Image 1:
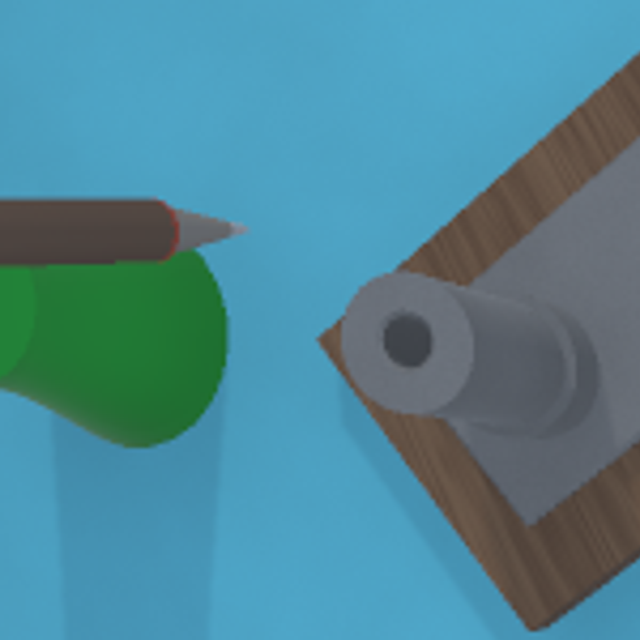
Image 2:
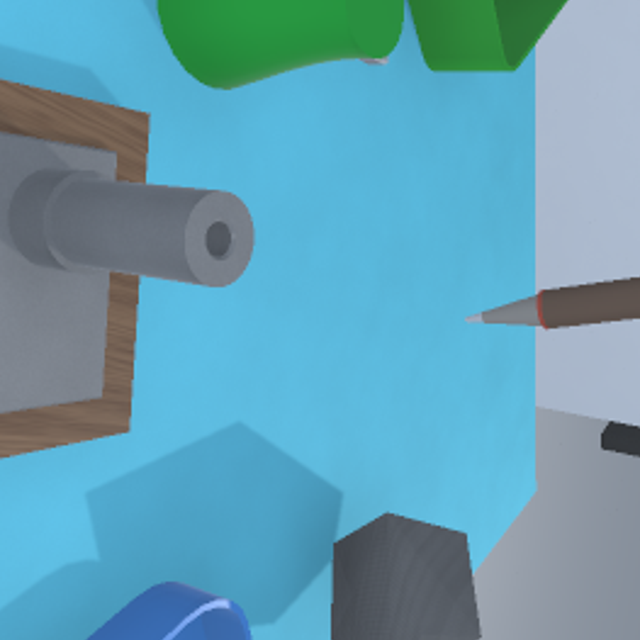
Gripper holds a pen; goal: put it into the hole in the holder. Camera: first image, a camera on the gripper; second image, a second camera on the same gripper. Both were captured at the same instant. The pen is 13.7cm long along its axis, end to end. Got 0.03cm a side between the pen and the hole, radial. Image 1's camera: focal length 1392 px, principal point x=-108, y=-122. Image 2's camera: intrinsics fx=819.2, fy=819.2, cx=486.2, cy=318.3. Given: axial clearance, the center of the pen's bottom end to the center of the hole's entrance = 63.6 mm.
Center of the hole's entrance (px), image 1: x=405, y=341
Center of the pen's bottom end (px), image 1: x=247, y=229
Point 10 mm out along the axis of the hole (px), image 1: x=379, y=336
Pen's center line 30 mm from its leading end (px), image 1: x=86, y=231
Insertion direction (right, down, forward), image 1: [0.67, 0.31, 0.68]
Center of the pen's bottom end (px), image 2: x=465, y=319
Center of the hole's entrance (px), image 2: x=221, y=239
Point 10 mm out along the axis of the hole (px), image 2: x=254, y=243
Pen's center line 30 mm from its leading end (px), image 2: x=604, y=302
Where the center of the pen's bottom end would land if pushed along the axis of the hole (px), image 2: x=230, y=283
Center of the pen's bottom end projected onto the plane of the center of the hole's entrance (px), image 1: x=434, y=281

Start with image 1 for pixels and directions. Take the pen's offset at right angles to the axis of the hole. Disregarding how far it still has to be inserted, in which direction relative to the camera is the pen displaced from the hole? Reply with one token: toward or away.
toward

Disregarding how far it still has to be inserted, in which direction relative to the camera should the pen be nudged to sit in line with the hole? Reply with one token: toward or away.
away

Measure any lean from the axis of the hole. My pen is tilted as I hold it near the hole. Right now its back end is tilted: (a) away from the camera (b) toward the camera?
a

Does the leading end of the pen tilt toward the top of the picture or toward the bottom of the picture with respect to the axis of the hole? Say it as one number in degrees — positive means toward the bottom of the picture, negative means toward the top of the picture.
-10

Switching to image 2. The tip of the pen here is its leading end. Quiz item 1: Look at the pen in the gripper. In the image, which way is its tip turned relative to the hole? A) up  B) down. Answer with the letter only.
B

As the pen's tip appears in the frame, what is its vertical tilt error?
Tip tilted down

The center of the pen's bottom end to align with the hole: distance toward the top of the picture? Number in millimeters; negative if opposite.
10.1

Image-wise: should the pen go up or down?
Up
